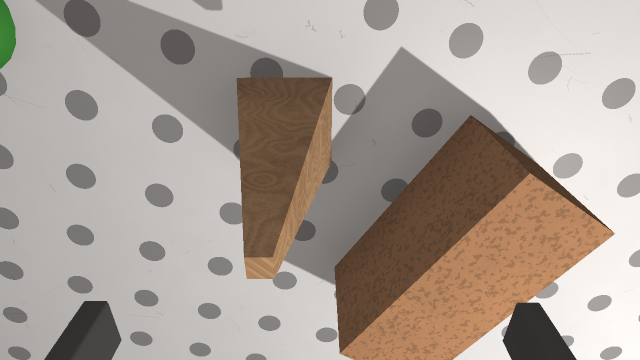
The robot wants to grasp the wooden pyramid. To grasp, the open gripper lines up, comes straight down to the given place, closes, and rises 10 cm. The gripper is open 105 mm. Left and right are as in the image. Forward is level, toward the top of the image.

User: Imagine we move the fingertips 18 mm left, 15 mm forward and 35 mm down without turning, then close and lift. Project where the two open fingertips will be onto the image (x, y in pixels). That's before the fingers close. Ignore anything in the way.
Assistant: (97, 201) and (419, 203)

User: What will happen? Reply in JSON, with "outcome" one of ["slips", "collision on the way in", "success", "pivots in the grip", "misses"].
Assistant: {"outcome": "success"}

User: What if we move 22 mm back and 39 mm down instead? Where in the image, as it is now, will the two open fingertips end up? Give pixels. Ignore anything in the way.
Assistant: (177, 277) and (450, 279)

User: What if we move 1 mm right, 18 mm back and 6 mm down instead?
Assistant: (142, 347) and (488, 348)
